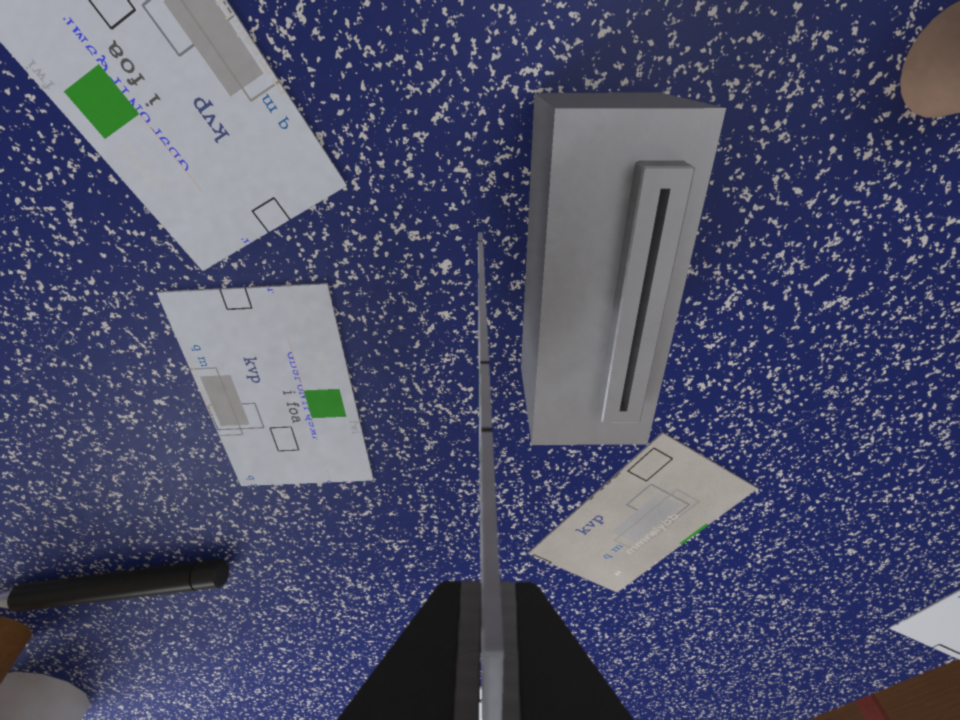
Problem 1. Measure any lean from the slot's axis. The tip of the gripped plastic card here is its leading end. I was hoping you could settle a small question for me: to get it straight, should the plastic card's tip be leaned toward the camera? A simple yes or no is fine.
Yes

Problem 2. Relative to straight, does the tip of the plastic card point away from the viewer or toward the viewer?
away

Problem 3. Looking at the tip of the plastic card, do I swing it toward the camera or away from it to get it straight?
Toward

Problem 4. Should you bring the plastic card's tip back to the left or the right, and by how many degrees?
The right, 2°

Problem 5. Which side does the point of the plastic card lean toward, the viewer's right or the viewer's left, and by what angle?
The viewer's left, 2°

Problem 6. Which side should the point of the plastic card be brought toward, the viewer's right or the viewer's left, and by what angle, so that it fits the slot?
The viewer's right, 2°

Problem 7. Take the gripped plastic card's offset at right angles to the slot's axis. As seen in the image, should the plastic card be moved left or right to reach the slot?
Right

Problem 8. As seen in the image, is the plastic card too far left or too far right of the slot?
Too far left

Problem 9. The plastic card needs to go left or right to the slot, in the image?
Right
